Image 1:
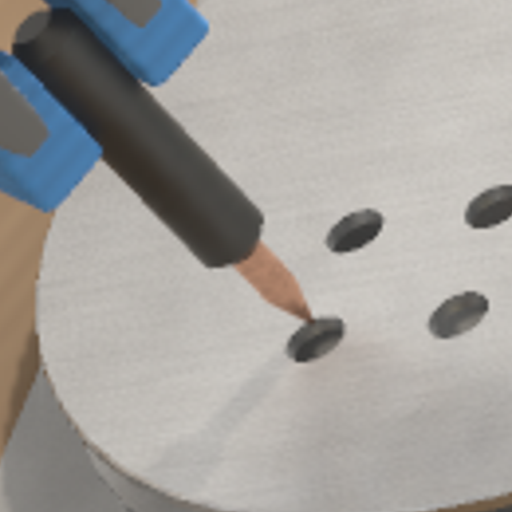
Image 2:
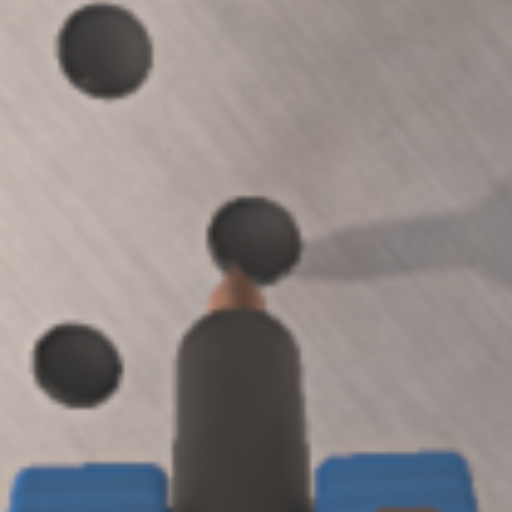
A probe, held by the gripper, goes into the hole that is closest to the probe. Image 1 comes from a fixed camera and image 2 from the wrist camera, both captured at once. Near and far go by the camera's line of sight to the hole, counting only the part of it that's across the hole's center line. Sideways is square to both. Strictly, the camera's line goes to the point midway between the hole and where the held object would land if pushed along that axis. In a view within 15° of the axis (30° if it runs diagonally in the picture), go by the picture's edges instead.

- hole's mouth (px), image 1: (315, 339)
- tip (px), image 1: (313, 323)
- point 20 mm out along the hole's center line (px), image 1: (243, 207)
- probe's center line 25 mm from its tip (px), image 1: (181, 184)
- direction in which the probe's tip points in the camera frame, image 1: [0.53, 0.70, 0.48]
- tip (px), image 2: (235, 271)
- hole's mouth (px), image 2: (254, 241)
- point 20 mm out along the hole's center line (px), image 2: (201, 337)
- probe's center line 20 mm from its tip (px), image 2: (239, 392)
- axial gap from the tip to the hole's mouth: 0 mm
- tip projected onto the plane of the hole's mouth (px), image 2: (235, 270)
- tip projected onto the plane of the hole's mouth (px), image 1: (313, 324)

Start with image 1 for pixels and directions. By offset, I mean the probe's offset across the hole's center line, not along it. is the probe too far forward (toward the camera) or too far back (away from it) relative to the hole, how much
too far back, 3 mm

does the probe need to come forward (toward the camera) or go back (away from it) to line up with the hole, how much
forward, 3 mm

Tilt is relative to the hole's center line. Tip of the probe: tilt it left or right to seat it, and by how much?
Left by 12°
